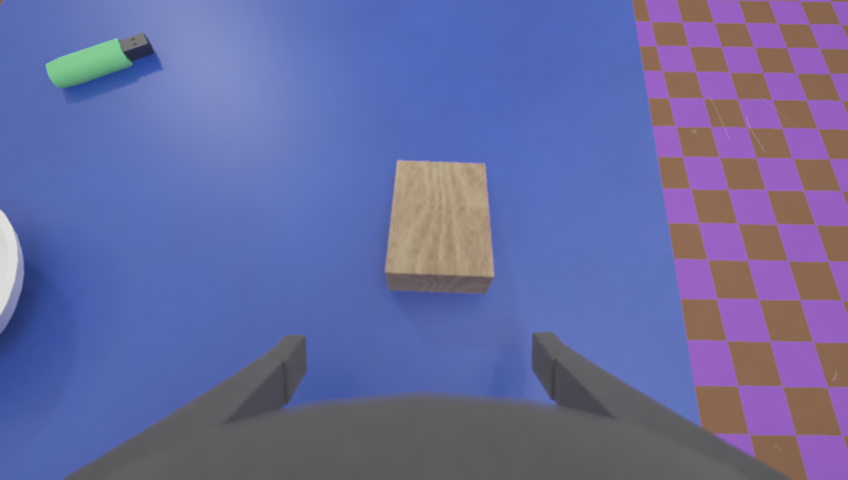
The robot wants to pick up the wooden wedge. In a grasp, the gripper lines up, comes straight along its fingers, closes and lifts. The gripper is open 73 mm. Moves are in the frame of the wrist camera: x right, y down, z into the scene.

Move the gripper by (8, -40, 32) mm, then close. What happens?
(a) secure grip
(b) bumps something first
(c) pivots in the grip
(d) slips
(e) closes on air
a
